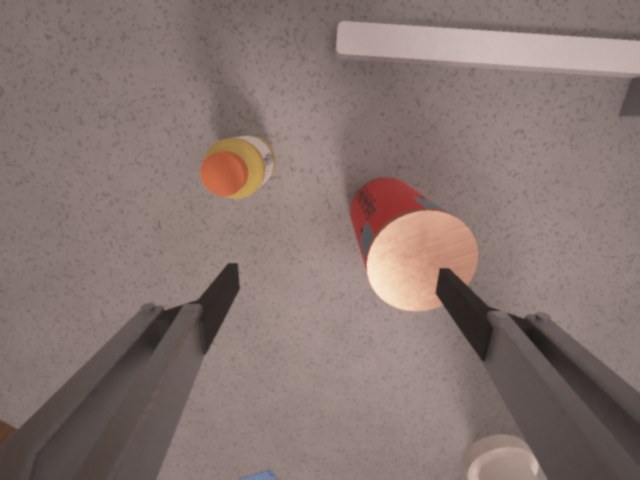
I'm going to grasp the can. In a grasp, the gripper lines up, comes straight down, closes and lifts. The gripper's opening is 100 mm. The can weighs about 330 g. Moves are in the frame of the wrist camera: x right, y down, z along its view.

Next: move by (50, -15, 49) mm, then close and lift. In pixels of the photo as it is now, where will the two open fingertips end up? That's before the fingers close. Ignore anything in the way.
(333, 245) and (484, 249)

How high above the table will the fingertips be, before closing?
101 mm

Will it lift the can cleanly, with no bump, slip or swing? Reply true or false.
true

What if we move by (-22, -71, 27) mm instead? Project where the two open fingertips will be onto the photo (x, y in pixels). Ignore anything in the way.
(214, 151) and (382, 155)

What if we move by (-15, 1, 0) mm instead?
(208, 278) and (406, 282)
